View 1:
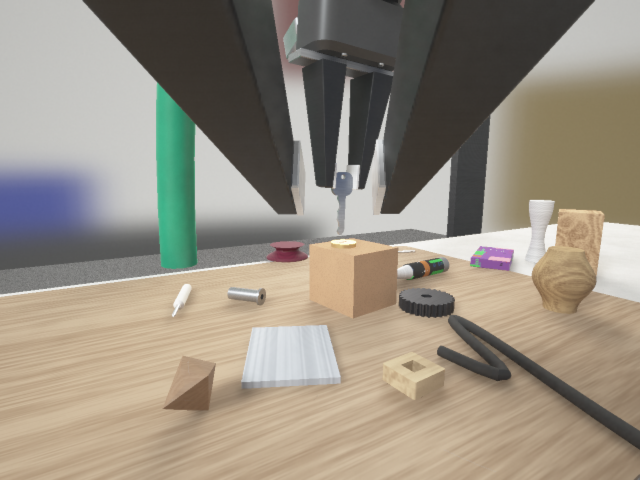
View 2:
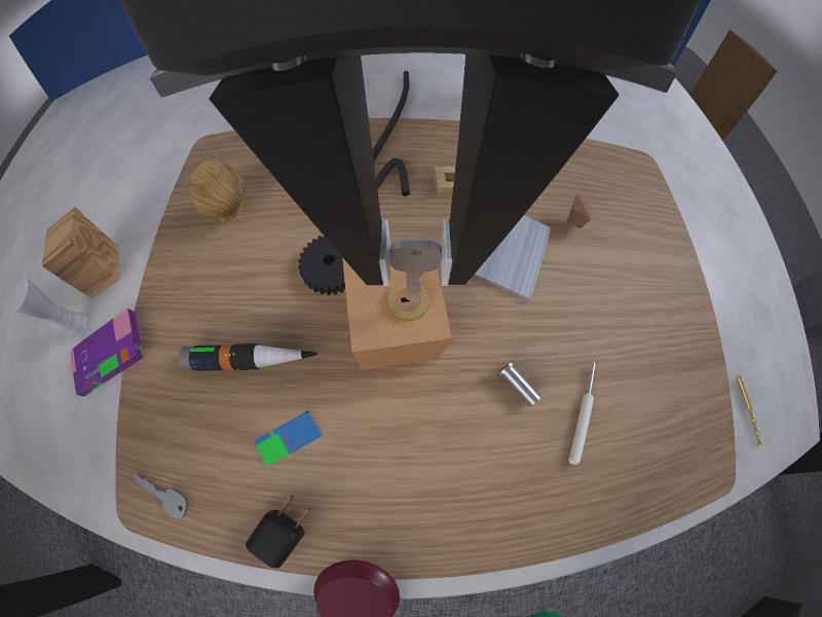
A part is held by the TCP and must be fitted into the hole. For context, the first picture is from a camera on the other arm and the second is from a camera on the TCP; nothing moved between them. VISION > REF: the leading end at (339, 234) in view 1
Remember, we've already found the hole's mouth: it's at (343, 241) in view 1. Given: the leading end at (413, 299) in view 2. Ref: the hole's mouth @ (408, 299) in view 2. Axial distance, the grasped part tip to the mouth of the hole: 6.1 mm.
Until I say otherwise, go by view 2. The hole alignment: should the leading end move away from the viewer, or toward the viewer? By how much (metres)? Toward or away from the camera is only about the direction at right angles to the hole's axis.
0.0022 m away
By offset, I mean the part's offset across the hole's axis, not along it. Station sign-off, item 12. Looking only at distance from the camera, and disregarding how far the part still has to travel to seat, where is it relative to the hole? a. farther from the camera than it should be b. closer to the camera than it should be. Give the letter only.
b
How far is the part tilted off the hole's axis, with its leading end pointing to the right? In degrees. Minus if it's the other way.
2
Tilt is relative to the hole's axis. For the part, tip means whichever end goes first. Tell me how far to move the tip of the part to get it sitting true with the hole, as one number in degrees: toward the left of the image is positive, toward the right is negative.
2°
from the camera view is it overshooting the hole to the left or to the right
to the right
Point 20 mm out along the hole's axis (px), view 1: (343, 218)
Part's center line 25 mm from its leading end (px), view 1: (341, 204)
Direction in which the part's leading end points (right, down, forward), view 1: [-0.04, 0.99, 0.16]
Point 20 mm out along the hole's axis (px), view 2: (410, 282)
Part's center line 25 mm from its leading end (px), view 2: (414, 277)
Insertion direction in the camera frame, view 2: [-0.03, 0.36, 0.93]
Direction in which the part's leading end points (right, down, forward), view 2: [0.01, 0.37, 0.93]
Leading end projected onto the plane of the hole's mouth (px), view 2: (412, 304)
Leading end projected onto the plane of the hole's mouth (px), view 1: (339, 241)
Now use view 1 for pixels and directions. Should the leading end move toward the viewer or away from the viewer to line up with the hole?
Toward
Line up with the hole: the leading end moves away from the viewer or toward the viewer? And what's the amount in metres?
0.0009 m toward
